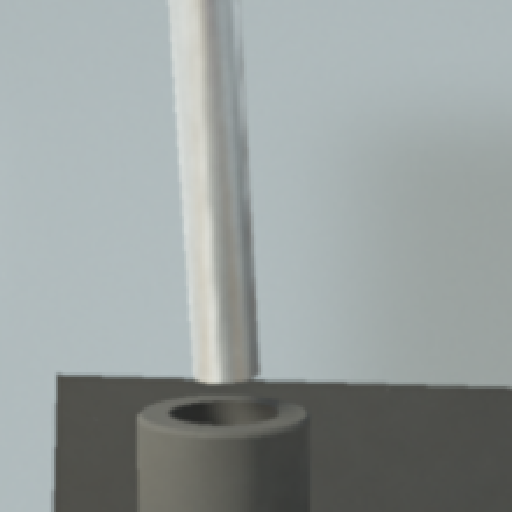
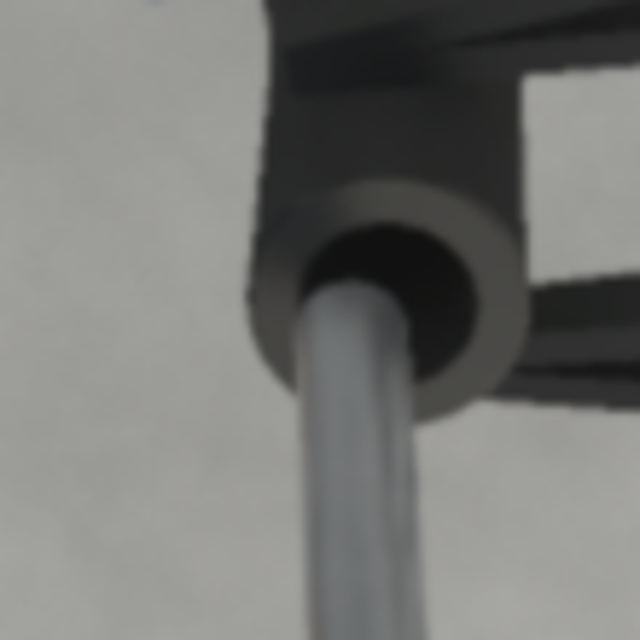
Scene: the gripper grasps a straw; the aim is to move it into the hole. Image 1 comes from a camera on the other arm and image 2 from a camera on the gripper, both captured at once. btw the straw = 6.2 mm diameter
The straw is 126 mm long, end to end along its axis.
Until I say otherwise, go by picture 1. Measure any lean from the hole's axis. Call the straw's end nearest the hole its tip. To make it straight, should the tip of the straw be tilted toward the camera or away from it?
The tip should be tilted 3° toward the camera.
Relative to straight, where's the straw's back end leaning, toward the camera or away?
It's leaning toward the camera.
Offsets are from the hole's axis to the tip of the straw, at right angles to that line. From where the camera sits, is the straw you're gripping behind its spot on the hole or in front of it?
Behind
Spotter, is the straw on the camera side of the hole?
No
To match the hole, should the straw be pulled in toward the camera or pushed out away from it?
Pulled in
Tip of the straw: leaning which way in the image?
Right
